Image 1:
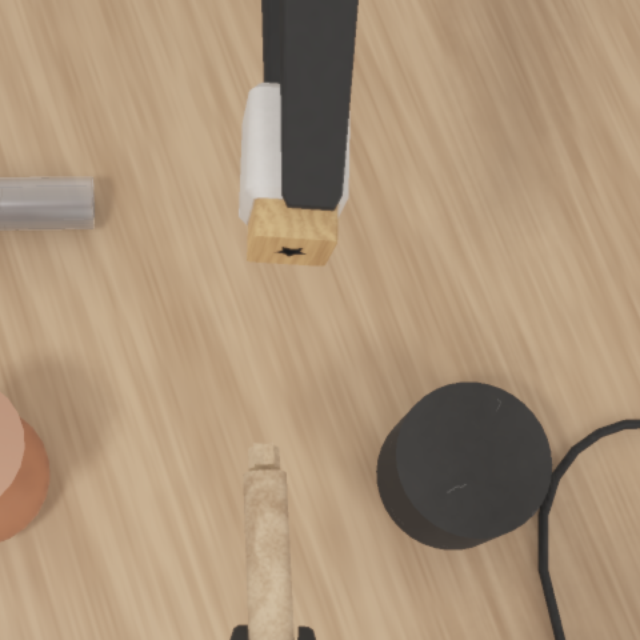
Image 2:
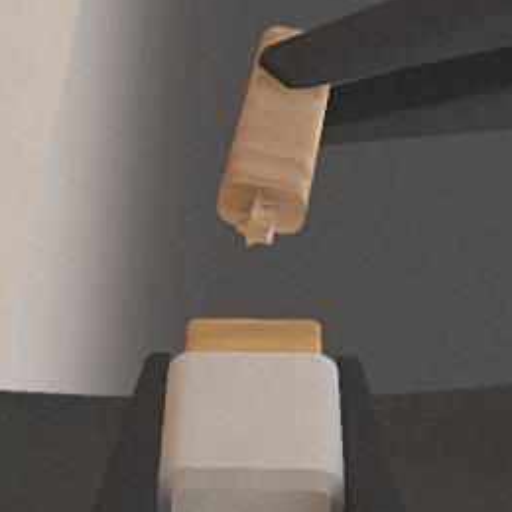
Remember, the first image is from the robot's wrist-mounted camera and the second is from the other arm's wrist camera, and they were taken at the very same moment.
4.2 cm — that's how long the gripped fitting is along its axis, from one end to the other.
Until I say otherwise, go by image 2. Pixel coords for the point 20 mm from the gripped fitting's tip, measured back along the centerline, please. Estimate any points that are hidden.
(277,138)
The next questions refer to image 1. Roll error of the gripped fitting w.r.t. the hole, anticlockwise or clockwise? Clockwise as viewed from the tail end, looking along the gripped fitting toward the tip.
anticlockwise
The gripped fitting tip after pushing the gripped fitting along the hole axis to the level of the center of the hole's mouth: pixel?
(269,250)
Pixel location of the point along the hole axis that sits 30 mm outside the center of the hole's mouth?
(285,448)
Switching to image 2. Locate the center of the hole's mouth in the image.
(253,371)
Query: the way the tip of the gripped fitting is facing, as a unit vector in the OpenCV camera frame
[-0.13, 0.47, -0.87]
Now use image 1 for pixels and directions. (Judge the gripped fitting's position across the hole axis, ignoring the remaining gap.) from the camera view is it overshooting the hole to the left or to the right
to the left
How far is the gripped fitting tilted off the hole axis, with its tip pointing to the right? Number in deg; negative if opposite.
-4
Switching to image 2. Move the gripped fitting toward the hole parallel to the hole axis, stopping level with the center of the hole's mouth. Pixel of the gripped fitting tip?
(252,398)
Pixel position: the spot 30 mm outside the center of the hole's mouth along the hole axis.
(256,207)
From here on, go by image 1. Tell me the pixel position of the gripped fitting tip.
(263,445)
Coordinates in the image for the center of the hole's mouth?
(290,251)
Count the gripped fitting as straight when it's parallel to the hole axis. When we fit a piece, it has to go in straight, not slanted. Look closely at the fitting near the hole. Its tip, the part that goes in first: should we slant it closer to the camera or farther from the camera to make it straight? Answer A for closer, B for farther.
A
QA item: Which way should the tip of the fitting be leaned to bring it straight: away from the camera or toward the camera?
The tip should be leaned 7° toward the camera.
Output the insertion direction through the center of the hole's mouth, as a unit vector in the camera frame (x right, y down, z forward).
[0.03, -0.98, 0.21]
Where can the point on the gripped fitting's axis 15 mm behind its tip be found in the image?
(267,548)
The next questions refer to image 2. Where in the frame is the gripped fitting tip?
(255,232)
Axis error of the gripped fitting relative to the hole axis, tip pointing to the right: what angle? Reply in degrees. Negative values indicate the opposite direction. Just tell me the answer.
-7
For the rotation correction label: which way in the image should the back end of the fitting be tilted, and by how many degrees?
Left, 7°
